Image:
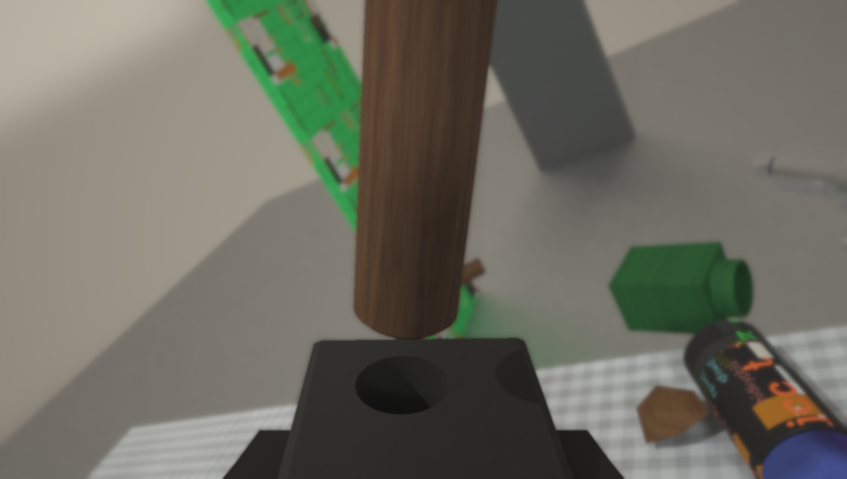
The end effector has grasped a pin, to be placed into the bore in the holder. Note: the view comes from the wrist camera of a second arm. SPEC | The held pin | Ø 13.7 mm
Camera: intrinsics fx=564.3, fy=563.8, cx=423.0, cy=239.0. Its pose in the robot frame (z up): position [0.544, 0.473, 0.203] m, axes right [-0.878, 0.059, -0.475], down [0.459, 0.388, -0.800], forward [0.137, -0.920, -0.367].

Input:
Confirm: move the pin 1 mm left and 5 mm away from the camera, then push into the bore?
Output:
Not yet. Tilt the pin's tail end 4.5 degrees left, pivoting on its leading end. Then make that move, and guide it straight in.

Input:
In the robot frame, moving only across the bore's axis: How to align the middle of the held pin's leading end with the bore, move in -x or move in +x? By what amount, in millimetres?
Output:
0 mm

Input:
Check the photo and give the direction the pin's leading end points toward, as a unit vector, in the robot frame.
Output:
[0.55, -0.03, -0.84]

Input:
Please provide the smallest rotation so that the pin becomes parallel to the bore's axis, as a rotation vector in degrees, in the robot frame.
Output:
[2, 4, 1]

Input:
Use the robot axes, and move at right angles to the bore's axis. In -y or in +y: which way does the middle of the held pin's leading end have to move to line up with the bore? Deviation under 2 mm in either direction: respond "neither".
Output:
-y

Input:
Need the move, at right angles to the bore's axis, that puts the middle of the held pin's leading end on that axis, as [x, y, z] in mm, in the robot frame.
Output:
[0.4, -5.3, 0.2]

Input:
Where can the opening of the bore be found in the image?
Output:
(402, 383)

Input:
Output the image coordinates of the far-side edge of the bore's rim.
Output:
(402, 356)

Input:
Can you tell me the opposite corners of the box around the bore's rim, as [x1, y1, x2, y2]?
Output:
[355, 356, 448, 414]

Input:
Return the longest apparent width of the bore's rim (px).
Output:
94

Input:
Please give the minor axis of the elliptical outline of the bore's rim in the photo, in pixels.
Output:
58

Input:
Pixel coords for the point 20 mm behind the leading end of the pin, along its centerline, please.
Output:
(417, 167)

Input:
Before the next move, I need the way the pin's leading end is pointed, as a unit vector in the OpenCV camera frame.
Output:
[-0.08, 0.91, 0.41]

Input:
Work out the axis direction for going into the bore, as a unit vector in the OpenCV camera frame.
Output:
[0.00, 0.92, 0.39]

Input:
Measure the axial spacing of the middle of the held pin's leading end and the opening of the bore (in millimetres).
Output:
15

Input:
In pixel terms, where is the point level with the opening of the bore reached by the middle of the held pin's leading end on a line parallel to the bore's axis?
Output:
(406, 406)
